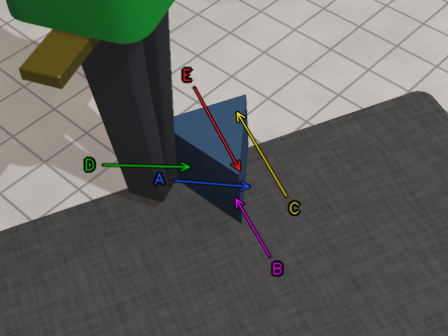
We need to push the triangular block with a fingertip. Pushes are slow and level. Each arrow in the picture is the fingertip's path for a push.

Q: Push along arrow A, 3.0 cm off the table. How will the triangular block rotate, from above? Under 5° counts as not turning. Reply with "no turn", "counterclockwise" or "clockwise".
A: counterclockwise
